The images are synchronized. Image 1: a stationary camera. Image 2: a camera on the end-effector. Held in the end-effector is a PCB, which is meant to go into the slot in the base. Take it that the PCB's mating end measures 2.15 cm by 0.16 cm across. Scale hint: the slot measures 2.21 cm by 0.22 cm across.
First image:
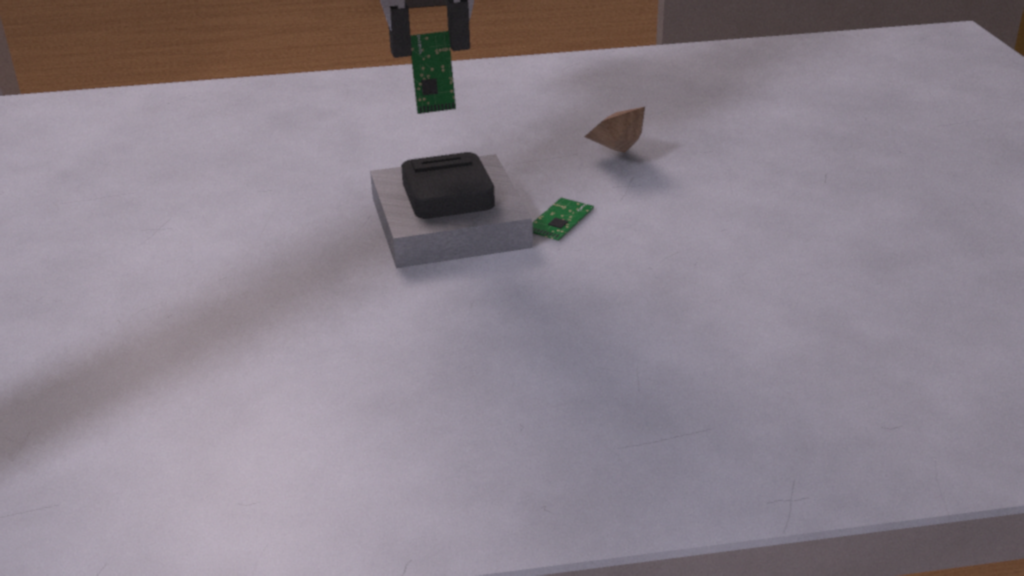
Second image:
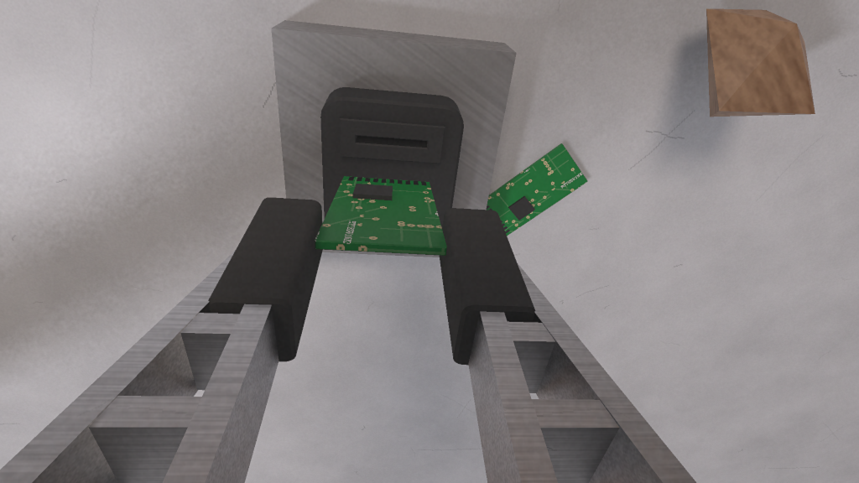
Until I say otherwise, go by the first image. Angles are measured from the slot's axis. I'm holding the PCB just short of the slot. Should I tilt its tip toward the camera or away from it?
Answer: Away from the camera.

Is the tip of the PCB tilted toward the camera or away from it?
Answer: toward

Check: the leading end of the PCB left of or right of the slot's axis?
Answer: left

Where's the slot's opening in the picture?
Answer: (441, 160)

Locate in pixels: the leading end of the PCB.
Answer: (436, 111)

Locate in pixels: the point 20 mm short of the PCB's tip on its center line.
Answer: (433, 75)

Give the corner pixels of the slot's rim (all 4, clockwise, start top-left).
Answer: (421, 162), (460, 157), (461, 158), (422, 163)

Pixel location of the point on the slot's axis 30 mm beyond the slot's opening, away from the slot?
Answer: (438, 110)

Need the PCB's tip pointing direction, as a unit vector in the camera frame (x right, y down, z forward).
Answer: [0.08, 0.93, 0.37]

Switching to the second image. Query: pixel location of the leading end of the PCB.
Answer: (386, 181)

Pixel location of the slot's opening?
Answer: (392, 142)

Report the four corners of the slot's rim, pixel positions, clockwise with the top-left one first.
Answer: (356, 136), (427, 141), (426, 148), (356, 143)

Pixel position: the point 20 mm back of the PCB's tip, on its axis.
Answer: (384, 206)

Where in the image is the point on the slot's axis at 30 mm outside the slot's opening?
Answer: (390, 185)

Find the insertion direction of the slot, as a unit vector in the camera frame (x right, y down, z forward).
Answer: [-0.07, -0.54, 0.84]

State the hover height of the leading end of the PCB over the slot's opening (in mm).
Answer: 29.5

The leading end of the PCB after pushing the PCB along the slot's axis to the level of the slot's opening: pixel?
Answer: (388, 140)

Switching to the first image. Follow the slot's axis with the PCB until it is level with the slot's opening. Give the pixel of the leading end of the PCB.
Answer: (439, 160)

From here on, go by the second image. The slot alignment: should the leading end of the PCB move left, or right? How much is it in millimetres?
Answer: 1.0 mm right

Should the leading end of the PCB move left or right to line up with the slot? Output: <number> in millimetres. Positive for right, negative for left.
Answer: 1.0
